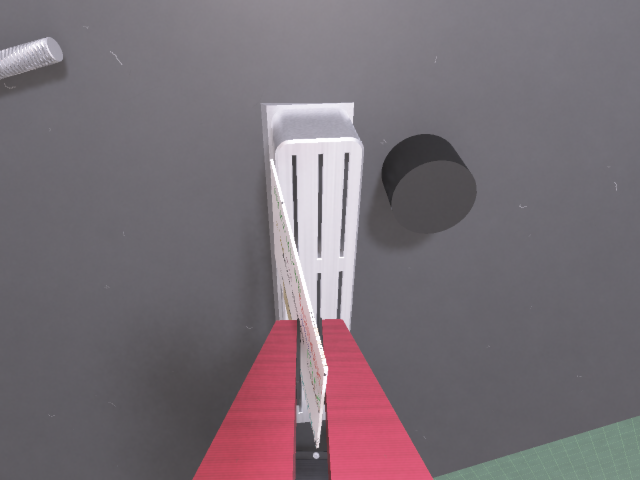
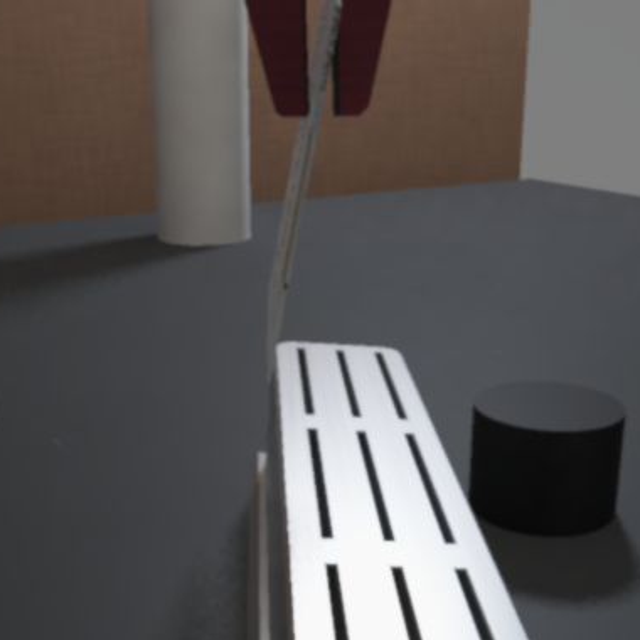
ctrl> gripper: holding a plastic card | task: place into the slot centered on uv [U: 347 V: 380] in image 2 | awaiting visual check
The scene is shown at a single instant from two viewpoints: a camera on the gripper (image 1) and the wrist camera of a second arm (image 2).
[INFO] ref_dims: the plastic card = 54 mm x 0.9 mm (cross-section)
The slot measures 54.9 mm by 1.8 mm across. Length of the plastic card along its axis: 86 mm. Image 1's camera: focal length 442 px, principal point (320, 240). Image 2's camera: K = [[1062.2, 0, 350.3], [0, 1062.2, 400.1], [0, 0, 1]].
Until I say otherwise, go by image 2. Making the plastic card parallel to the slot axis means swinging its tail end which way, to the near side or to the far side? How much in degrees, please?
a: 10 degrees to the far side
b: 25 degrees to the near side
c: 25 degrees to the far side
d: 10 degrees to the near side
a

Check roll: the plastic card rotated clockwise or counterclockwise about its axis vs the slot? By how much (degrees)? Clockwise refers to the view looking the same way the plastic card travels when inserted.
0 degrees

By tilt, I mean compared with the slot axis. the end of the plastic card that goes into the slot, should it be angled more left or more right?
right

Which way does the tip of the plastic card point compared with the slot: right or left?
Left

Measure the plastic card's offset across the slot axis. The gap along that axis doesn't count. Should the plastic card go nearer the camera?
Yes

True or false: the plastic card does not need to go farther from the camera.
True
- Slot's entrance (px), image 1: (320, 211)
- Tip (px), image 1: (273, 212)
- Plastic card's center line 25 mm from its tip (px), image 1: (284, 257)
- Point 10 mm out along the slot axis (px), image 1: (323, 223)
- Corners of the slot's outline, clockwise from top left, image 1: (318, 156), (323, 155), (321, 257), (317, 258)
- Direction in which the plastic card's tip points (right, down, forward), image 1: [-0.23, -0.71, 0.66]
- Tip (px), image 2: (269, 332)
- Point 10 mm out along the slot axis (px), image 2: (350, 343)
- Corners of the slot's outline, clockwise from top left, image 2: (336, 350), (342, 351), (360, 416), (353, 415)
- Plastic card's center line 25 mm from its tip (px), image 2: (285, 242)
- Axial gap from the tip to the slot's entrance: 10 mm
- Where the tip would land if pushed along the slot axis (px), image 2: (266, 367)
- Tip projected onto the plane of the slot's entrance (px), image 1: (272, 200)

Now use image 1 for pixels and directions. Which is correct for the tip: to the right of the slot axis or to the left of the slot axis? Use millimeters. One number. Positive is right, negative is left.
-20

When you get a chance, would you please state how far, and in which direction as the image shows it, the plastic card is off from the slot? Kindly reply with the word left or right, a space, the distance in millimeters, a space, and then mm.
left 20 mm
